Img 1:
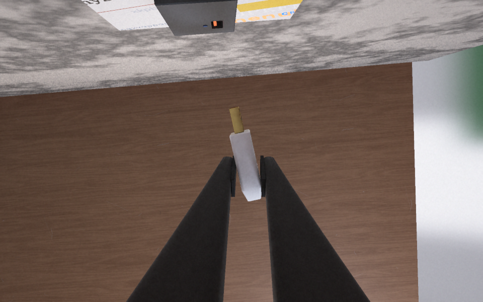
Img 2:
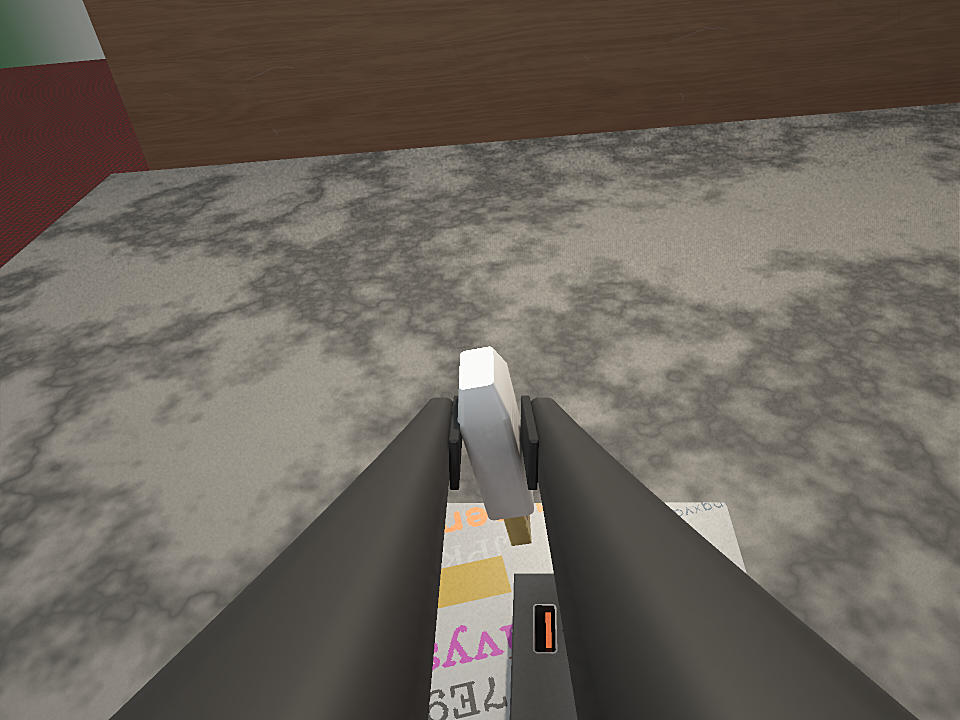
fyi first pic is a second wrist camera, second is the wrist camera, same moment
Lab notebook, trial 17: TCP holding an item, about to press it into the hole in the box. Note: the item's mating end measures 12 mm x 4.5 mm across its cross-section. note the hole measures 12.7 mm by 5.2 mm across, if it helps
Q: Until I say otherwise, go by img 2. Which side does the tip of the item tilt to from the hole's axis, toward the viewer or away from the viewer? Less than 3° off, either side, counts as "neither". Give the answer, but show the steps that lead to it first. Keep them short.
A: If it were straight, the item would be seen about 39° from end-on
It's seen about 40° from end-on
Its tail end leans 40 - 39 = 1° away from the viewer, so its tip points toward the viewer
Answer: neither
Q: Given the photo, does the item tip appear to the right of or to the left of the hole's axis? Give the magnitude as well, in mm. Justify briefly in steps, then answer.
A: Tip at (520, 523), hole at (544, 628)
Gap along the axis ≈ 37.6 mm
Pushed straight in, it lands at (527, 617)
Its miss has a component of 17.2 px to the left
Scale that way ≈ 3.93 px/mm
Offset = 17.2 / 3.93 = 4.4 mm
Answer: Left, 4.4 mm
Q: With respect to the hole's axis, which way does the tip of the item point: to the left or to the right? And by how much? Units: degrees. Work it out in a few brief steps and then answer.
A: Tip at (520, 523)
30 mm back along its center line: (492, 425)
If it were straight, that would be at (513, 424)
The difference has a component of 20.7 px to the left
At about 5.11 px/mm, that's 20.7 / 5.11 = 4.1 mm
Its tail end leans asin(4.1 / 30) = 8° that way, so its tip points to the right
Answer: Right, 8°
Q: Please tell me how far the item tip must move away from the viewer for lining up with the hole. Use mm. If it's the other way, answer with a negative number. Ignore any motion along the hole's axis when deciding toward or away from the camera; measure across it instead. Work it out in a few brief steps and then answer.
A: Img 2: tip at (520, 523), hole at (544, 628)
Img 1: tip at (234, 107), hole at (217, 24)
Let g be the gap along the axis, d the offset away from img 2's camera, and s the offset to the right in img 2
s ≈ -4.4 mm
In img 2 it looks 21.6 mm out along the axis: 0.51 g + 0.86 d + 0.02 s = 21.6
In img 1 it looks 37.1 mm out along the axis: 0.97 g + 0.25 d + 0.01 s = 37.1
Solving: g = 37.5 mm, d = 3.0 mm
Answer: -3.0
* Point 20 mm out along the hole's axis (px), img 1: (221, 69)
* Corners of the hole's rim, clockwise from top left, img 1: (210, 21), (222, 20), (223, 27), (211, 28)
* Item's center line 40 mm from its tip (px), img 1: (252, 188)
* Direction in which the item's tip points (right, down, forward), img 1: [-0.22, -0.97, -0.12]
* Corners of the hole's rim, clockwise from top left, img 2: (534, 605), (554, 605), (555, 652), (534, 651)
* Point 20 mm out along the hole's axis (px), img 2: (542, 581)
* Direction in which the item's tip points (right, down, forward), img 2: [0.22, 0.78, 0.58]
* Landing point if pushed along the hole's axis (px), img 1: (227, 25)
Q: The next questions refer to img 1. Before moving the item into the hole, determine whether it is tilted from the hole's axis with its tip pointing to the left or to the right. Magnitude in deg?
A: Left, 8°
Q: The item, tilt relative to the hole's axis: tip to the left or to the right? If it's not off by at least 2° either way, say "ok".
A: Left
